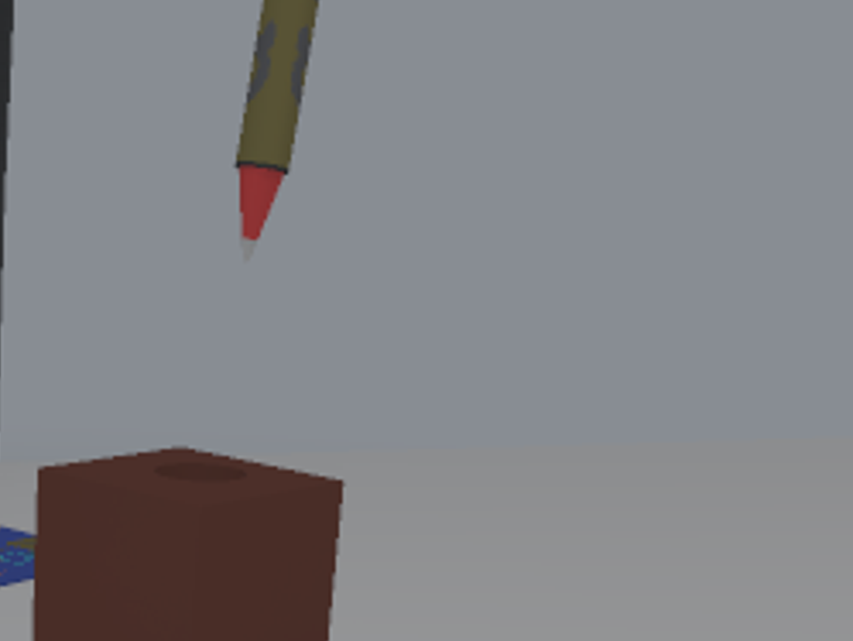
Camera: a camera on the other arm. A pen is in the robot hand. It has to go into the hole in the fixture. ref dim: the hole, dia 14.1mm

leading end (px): (245, 262)
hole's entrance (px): (200, 472)
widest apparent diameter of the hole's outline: 94 px
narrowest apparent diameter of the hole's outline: 18 px
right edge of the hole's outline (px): (247, 474)
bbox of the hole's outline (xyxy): [153, 463, 247, 481]
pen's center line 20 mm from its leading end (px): (271, 113)
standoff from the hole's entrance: 30.4 mm
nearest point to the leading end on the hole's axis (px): (214, 260)
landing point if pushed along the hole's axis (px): (230, 476)
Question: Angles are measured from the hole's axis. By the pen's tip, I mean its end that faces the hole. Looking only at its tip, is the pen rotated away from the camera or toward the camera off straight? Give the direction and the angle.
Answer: Toward the camera, 8°
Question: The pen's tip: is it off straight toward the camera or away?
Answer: Toward, by 8°.
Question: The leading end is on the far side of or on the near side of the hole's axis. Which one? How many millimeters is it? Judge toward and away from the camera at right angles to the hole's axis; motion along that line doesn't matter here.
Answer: Hard to tell from this view: probably between 4.0 mm to the near side and 7.0 mm to the far side. A closer look or another angle would help.
